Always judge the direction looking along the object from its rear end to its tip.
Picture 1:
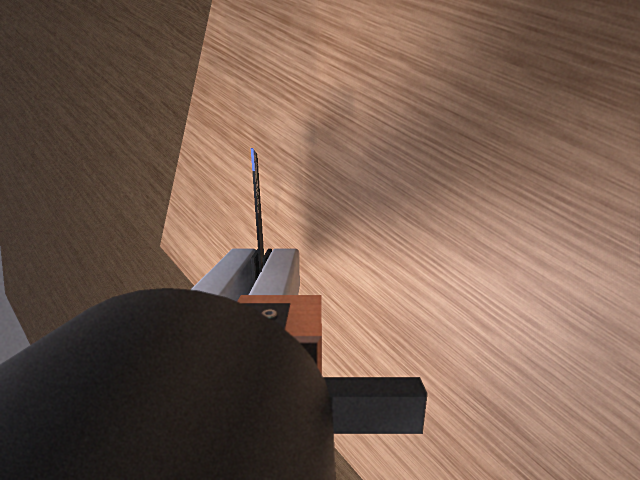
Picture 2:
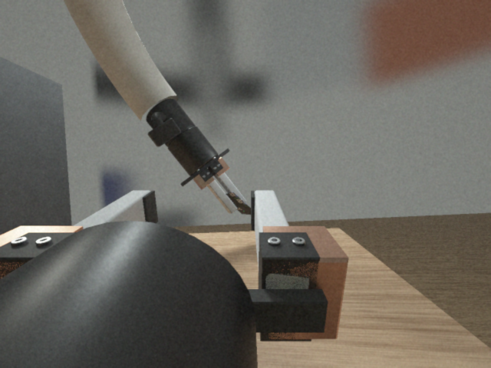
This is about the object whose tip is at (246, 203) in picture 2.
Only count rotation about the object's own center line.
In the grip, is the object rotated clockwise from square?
yes
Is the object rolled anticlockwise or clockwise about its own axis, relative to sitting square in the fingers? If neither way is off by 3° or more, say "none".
clockwise
